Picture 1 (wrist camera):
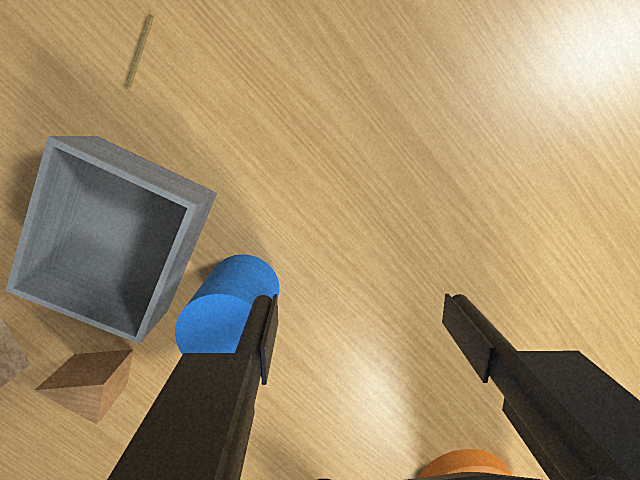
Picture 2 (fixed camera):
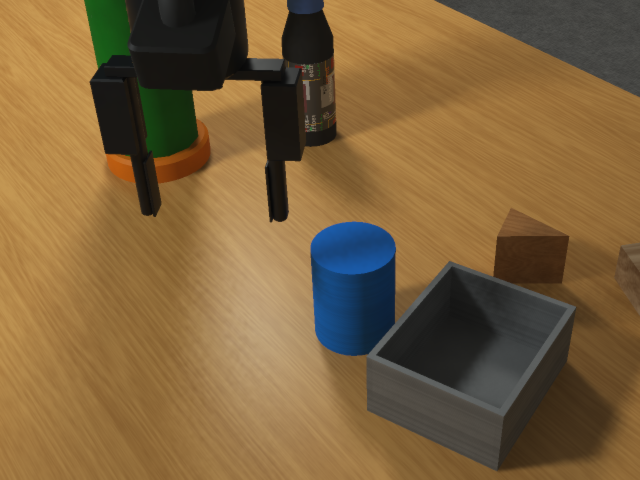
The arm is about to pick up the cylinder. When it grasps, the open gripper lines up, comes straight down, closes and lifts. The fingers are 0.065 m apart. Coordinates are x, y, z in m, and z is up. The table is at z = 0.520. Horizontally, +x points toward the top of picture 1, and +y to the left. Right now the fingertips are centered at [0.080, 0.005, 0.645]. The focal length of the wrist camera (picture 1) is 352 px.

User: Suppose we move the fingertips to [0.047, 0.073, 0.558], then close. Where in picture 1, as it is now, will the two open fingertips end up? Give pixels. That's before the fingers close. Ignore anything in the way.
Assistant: [188, 293] and [288, 292]

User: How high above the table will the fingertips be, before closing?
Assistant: 0.038 m

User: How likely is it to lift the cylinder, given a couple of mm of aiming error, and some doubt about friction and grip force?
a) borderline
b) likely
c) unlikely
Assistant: b
